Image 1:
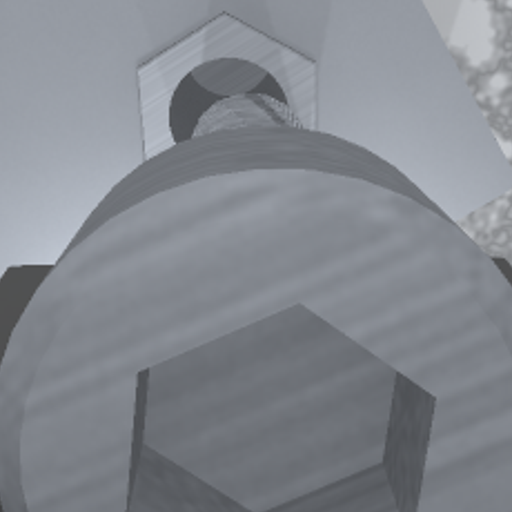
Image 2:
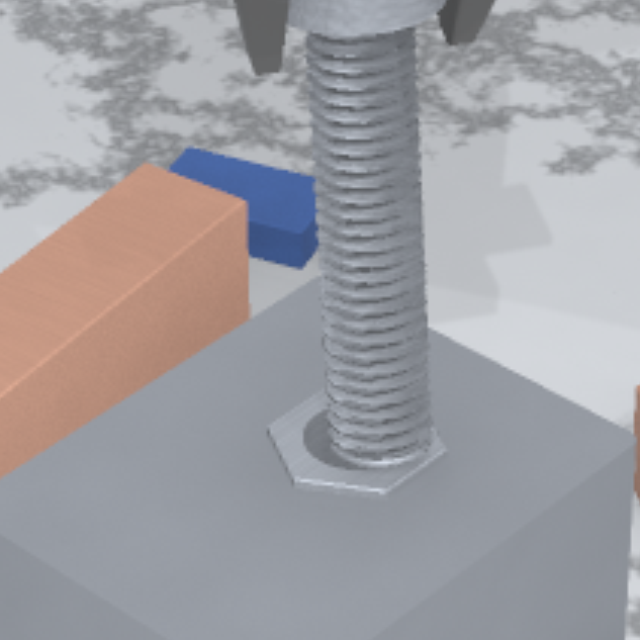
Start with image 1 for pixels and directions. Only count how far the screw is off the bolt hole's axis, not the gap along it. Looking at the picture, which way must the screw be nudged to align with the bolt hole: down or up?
Up
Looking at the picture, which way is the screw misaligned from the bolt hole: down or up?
Down
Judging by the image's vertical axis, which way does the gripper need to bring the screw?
Up
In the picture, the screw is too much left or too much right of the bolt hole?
Too much right
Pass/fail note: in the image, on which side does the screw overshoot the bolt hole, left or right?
Right
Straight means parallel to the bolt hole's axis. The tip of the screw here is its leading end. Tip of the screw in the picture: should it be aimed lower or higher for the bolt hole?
higher
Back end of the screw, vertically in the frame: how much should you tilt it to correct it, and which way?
7°, down
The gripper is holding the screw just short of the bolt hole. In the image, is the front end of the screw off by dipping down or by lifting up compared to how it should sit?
down
